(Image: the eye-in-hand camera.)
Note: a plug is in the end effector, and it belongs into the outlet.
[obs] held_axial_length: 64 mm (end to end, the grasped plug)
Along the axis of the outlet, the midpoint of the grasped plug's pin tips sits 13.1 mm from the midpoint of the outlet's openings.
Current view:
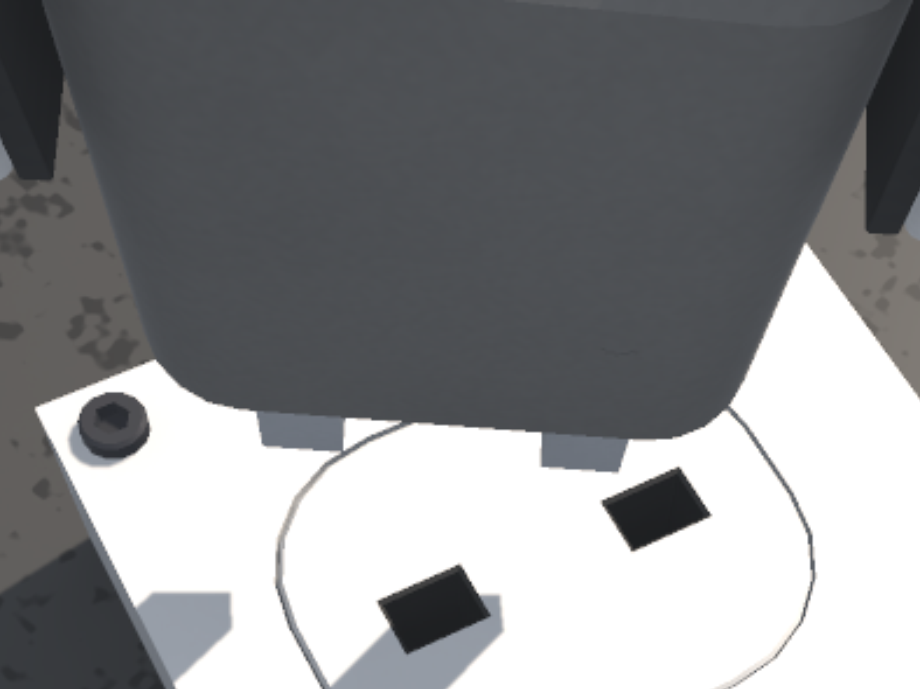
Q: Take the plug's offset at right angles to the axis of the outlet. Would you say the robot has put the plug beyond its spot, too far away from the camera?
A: Yes
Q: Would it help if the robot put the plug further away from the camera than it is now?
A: No
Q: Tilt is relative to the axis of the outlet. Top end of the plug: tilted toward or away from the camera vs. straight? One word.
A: toward
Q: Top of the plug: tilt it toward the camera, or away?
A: Away
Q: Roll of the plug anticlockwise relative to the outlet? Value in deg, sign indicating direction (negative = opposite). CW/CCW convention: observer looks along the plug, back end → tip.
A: -30
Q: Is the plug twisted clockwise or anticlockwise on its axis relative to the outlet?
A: Clockwise
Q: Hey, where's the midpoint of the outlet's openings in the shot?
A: (546, 557)
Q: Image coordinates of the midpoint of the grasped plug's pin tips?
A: (443, 439)
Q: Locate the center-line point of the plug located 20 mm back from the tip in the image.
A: (450, 310)
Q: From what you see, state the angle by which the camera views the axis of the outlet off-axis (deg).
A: 31
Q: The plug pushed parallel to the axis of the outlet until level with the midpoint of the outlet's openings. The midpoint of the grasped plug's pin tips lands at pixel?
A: (446, 527)
